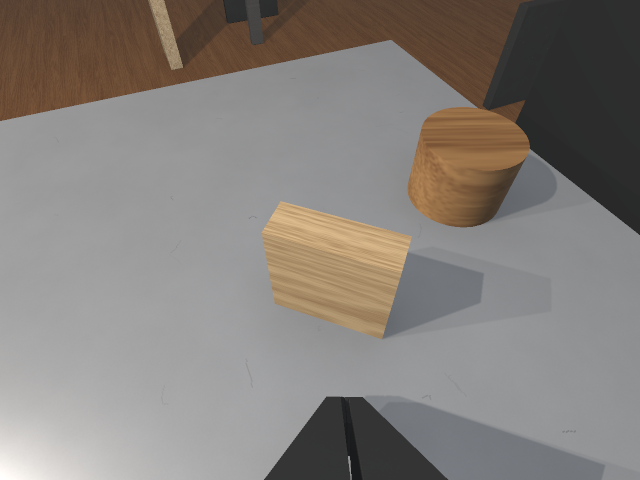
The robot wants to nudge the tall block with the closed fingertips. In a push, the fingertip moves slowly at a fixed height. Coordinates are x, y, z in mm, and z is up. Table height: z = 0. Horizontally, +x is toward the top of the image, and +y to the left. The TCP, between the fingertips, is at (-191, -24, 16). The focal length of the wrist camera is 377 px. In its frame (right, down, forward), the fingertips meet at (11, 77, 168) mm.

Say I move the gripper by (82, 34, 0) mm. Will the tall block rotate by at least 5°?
Yes
